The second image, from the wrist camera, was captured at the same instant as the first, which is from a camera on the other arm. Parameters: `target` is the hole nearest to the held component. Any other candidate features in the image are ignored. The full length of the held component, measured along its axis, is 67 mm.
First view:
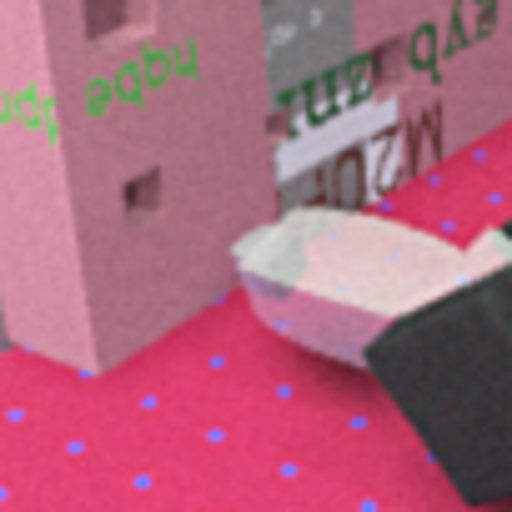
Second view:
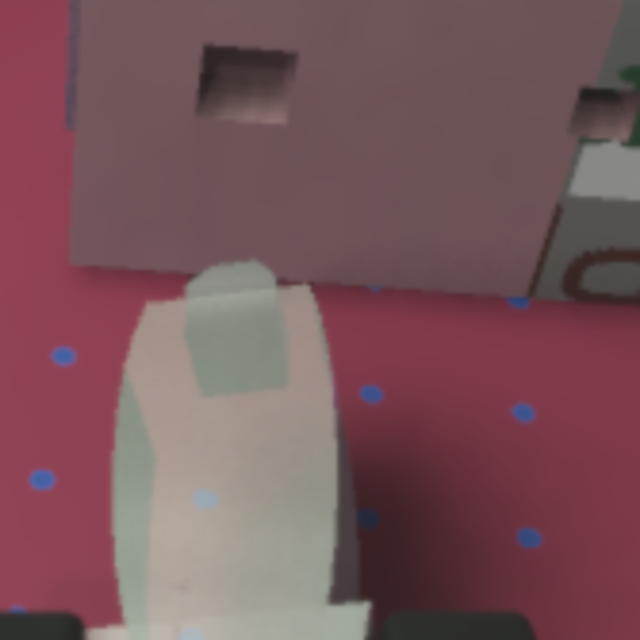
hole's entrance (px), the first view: (144, 199)
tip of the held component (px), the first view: (241, 252)
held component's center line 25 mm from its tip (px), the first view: (383, 296)
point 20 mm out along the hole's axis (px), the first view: (245, 228)
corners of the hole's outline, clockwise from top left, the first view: (122, 185), (159, 165), (165, 213), (129, 233)
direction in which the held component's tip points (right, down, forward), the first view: [-0.79, -0.32, 0.53]
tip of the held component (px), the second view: (237, 278)
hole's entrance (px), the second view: (245, 85)
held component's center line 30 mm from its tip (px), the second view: (238, 591)
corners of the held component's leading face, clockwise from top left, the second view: (212, 265), (256, 260), (263, 290), (220, 296)
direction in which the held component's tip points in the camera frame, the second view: [0.00, -0.76, 0.65]
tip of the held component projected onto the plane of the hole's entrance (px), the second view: (237, 120)
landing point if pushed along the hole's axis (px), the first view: (146, 224)

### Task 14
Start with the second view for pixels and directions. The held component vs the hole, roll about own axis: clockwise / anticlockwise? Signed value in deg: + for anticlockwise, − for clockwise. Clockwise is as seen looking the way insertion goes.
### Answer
16

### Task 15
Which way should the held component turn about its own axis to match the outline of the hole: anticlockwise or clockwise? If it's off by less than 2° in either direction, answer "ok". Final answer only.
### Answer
clockwise

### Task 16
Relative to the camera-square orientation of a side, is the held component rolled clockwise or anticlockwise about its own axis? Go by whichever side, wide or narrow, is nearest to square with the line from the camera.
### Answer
anticlockwise

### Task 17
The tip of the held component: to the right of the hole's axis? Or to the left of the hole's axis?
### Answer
left

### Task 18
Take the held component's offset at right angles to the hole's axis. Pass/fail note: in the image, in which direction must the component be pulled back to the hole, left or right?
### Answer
Right

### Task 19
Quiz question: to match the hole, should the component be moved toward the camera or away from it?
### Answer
Toward it

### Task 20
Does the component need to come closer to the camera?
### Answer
Yes.

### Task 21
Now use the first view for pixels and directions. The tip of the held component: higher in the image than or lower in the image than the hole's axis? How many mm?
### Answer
lower, 3.5 mm

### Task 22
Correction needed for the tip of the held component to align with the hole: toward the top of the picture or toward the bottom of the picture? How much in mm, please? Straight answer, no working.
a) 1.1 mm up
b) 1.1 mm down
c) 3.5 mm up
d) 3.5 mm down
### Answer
c
